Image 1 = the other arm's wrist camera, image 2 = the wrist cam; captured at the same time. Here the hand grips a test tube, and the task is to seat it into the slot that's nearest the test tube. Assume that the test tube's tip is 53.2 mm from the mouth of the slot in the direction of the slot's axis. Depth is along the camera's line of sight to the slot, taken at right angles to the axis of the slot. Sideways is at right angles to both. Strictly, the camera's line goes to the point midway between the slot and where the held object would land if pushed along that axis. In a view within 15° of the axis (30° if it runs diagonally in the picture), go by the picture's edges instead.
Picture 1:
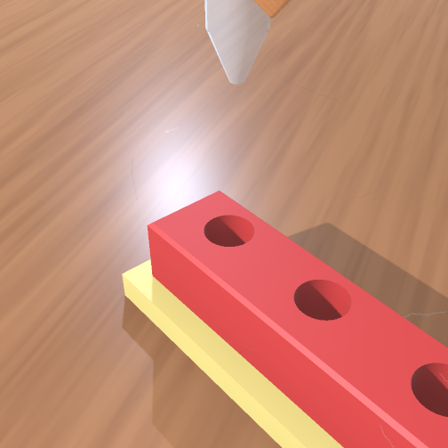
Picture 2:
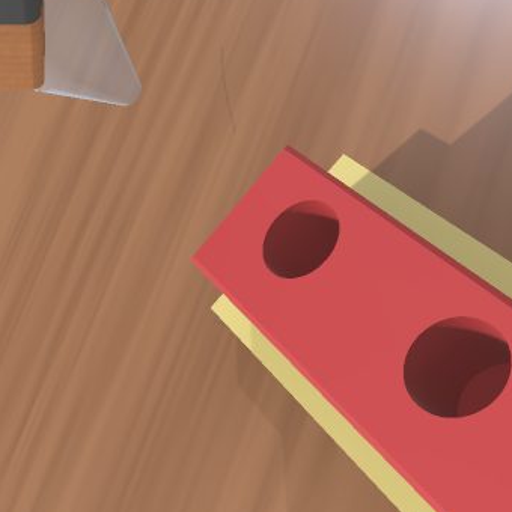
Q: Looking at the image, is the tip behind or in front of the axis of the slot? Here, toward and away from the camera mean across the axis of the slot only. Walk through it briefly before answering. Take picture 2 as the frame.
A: Picture 2: tip at (131, 94), slot at (299, 238)
Picture 1: tip at (236, 80), slot at (229, 230)
Let g be the gap along the axis, d the offset away from picture 2's camera, and s the offset downward in picture 2
s ≈ -0.7 mm
In picture 2 it looks 34.3 mm out along the axis: 0.67 g + 0.74 d = 34.3
In picture 1 it looks 1.6 mm across the axis (right is positive): -0.65 d - 0.76 s = 1.6
Solving: g = 53.0 mm, d = -1.6 mm
Answer: In front
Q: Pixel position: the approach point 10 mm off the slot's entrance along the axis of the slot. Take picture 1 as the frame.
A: (229, 206)
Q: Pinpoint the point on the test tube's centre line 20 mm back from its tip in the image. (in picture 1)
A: (237, 6)
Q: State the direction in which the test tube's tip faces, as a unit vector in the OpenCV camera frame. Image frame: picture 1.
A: [0.00, 0.73, 0.69]
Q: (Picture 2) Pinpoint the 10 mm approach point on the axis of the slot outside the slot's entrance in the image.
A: (272, 216)
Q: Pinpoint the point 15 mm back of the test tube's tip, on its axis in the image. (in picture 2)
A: (63, 40)
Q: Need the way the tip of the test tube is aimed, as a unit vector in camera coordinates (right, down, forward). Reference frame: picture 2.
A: [0.68, 0.37, 0.63]
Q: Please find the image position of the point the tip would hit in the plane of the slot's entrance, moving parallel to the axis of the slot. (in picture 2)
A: (306, 240)
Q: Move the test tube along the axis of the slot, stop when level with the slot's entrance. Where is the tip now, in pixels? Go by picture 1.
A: (233, 232)
